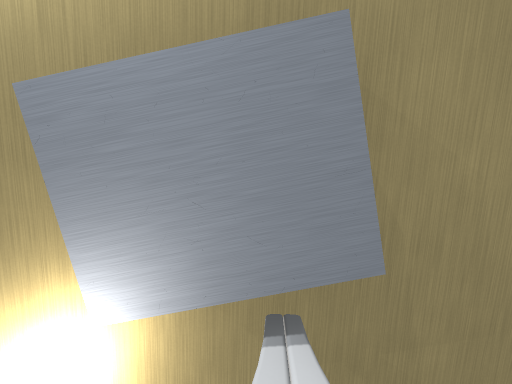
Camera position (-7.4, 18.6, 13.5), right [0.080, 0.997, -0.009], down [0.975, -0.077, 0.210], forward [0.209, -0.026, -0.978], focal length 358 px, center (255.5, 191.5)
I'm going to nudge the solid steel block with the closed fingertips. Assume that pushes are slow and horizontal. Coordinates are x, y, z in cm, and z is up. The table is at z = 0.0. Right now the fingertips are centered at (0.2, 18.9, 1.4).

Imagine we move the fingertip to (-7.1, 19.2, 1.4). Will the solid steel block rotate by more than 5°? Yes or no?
Yes

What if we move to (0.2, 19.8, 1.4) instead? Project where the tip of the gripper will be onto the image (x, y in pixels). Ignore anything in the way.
(307, 317)

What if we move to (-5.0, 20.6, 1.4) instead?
(322, 180)
